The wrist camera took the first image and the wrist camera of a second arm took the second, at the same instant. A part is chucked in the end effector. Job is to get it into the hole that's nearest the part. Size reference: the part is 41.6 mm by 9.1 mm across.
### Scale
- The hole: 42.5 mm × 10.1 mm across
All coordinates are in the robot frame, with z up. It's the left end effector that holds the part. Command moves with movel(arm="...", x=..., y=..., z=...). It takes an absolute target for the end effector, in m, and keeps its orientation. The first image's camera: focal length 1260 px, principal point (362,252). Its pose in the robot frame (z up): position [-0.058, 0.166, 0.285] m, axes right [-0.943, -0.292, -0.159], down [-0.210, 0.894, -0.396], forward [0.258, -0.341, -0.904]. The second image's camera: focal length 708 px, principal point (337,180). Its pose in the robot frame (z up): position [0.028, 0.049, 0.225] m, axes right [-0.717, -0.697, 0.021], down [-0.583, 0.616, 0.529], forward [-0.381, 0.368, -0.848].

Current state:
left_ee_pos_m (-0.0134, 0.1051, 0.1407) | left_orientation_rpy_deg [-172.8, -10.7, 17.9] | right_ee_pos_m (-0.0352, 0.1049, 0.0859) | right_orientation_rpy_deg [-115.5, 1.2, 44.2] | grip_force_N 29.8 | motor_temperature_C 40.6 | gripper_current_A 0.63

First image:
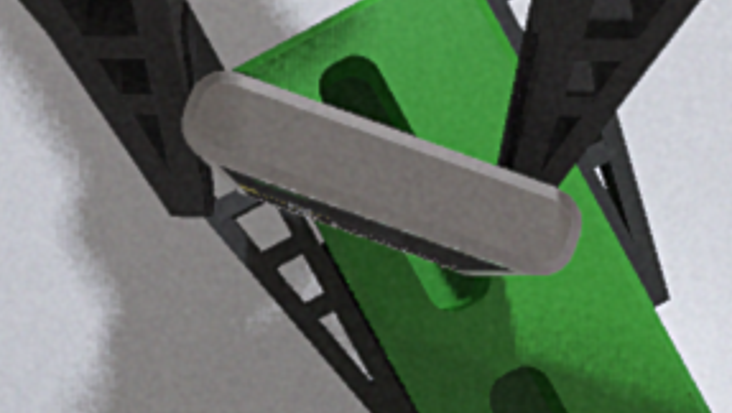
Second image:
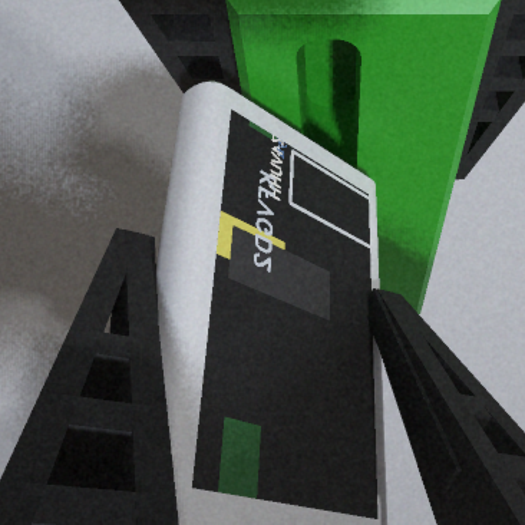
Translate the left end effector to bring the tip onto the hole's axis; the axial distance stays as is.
movel(arm="left", x=-0.0185, y=0.1000, z=0.1409)

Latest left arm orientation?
[-172.8, -10.7, 17.9]
